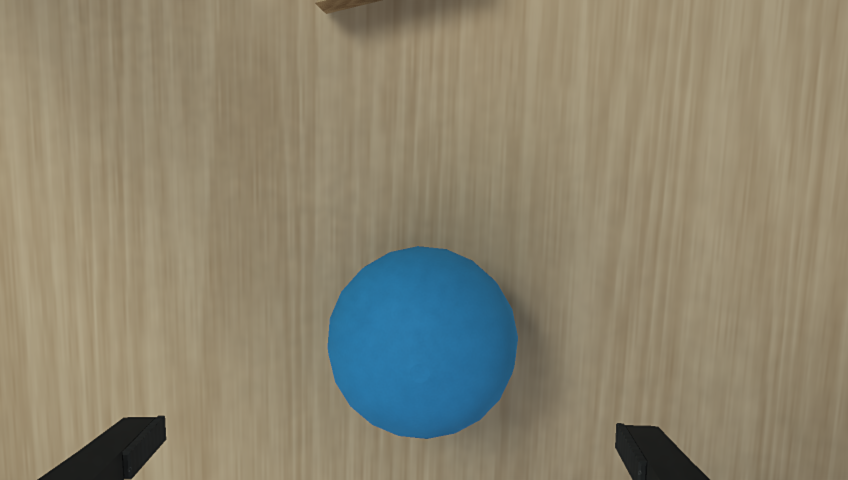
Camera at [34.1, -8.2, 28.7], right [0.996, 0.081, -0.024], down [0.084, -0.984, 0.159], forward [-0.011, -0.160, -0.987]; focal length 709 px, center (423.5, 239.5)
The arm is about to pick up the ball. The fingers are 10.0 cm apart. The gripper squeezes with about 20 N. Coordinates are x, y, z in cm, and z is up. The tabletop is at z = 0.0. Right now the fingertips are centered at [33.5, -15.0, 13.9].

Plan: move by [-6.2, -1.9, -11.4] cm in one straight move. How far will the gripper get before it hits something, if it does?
About 8.1 cm

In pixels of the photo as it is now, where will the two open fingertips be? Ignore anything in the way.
[118, 336] and [375, 340]
